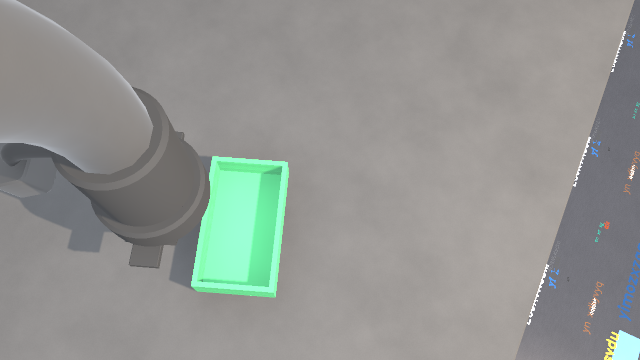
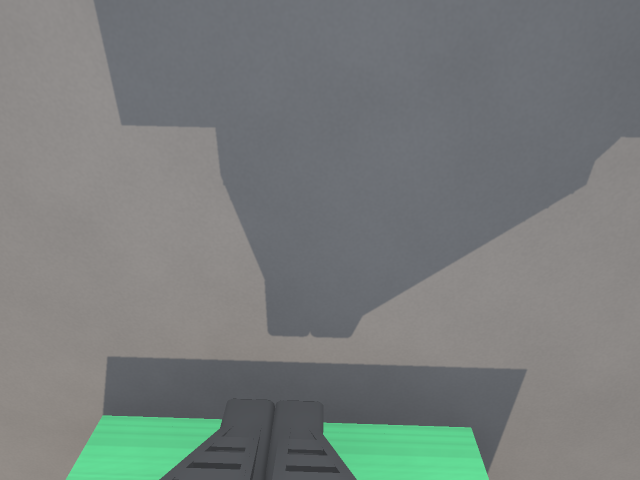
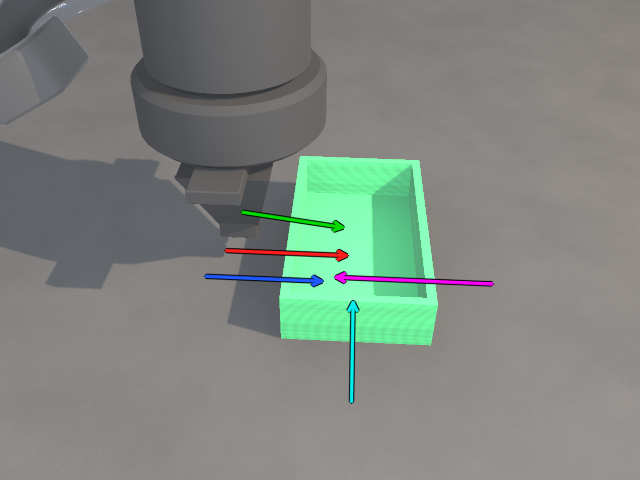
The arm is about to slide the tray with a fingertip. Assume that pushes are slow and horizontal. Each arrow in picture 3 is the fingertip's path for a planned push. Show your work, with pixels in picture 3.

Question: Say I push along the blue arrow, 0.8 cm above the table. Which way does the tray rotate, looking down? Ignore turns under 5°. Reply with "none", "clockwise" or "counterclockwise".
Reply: Center of mass: (357, 245)
Path: (206, 276) to (321, 281)
Looking along the push, its line passes 2.6 cm right of the center of mass.
Pushing on the right turns it counterclockwise.
Answer: counterclockwise
